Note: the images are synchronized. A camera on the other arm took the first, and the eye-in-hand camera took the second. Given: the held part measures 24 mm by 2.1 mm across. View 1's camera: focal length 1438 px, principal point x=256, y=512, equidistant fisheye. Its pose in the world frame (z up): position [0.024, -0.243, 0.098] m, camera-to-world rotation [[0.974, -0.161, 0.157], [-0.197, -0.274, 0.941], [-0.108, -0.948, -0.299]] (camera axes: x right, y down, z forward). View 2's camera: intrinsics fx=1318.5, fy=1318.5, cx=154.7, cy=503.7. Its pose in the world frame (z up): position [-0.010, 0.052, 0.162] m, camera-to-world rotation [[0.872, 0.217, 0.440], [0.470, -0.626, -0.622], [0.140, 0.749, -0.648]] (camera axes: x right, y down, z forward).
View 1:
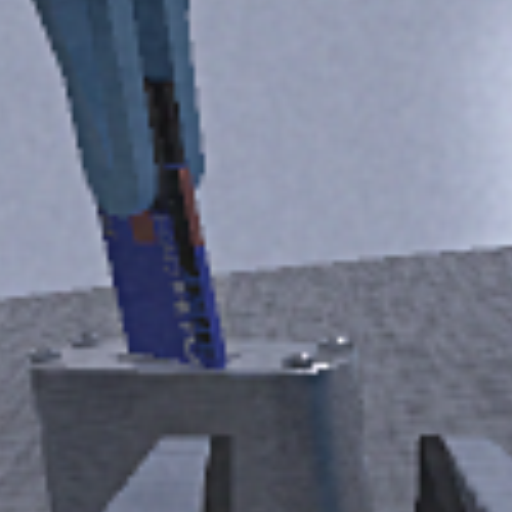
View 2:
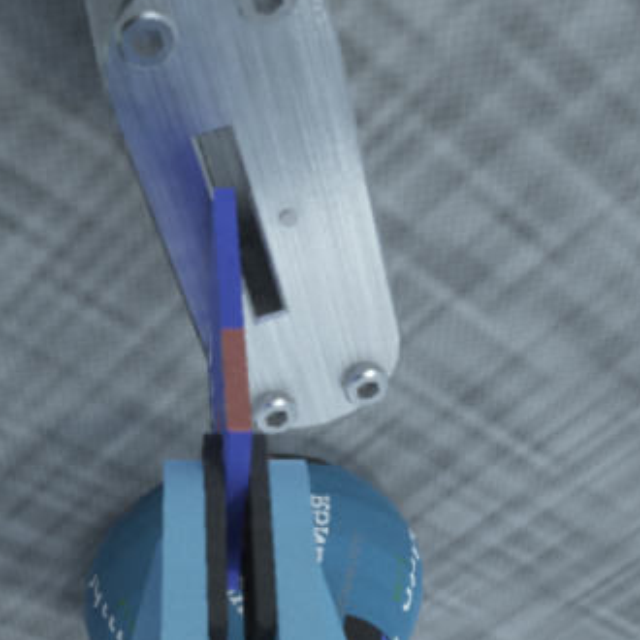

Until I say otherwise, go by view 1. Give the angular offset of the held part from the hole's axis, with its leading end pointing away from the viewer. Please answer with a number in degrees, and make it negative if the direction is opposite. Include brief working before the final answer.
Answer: If it were straight, the held part would be seen about 79° from end-on
It's seen about 73° from end-on
Its back end leans 79 - 73 = 6° toward the viewer, so its leading end points away from the viewer
So: 6
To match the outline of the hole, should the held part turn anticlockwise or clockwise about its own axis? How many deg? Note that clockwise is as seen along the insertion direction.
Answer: Anticlockwise, 16 degrees
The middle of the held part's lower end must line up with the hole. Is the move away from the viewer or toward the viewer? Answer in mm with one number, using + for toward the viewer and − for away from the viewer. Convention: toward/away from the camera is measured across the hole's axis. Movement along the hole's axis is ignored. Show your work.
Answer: View 1: leading end at x=176, y=359, hole at x=170, y=357
View 2: leading end at x=219, y=278, hole at x=243, y=232
Let g be the gap along the axis, d the offset away from view 1's camera, and s the offset to the right in view 1
s ≈ 1.0 mm
In view 1 it looks -0.4 mm out along the axis: 0.98 g + 0.19 d = -0.4
In view 2 it looks -3.8 mm across the axis (right is positive): 0.78 d + 0.62 s = -3.8
Solving: g = 0.7 mm, d = -5.7 mm
So: -5.7
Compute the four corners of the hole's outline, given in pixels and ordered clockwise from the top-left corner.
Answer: x=105, y=358, x=117, y=354, x=238, y=356, x=227, y=361
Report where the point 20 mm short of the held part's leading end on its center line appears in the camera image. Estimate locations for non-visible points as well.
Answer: x=151, y=240
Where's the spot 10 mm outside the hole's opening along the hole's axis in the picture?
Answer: x=162, y=298
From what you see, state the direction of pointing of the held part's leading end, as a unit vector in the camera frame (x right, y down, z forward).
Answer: [0.18, 0.90, 0.41]
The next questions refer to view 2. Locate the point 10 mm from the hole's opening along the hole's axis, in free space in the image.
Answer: x=262, y=294
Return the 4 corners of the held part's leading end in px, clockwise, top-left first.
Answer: x=213, y=187, x=234, y=187, x=225, y=358, x=207, y=358
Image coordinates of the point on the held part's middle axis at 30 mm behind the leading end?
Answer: x=233, y=499
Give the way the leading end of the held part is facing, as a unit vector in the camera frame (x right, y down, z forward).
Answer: [-0.01, -0.79, 0.62]
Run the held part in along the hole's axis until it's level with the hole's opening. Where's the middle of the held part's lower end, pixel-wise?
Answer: x=218, y=274
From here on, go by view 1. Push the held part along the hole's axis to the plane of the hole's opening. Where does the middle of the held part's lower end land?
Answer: x=177, y=363
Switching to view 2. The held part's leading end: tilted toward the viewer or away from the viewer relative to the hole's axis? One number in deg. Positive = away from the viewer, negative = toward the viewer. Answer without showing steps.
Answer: -1
